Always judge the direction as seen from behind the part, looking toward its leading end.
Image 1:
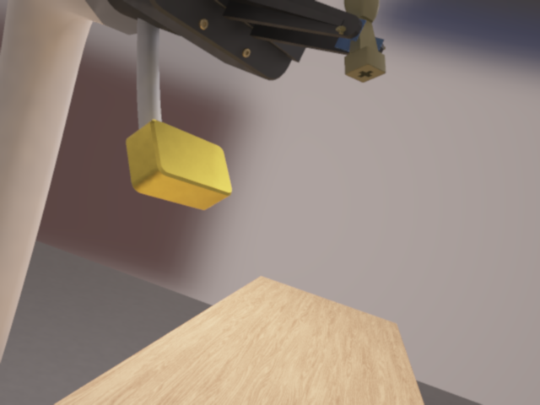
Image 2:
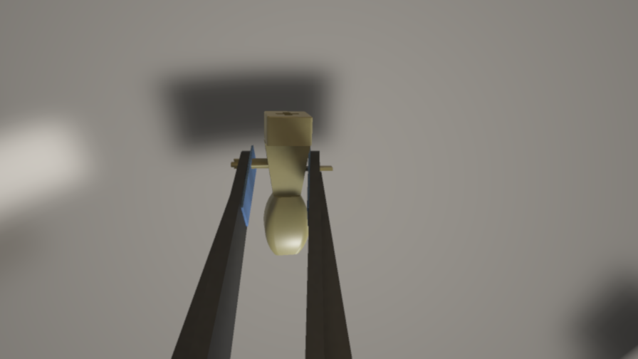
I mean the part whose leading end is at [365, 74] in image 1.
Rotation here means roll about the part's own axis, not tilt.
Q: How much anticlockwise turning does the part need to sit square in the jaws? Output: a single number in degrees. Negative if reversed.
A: 12

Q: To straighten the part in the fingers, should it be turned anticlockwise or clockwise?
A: anticlockwise
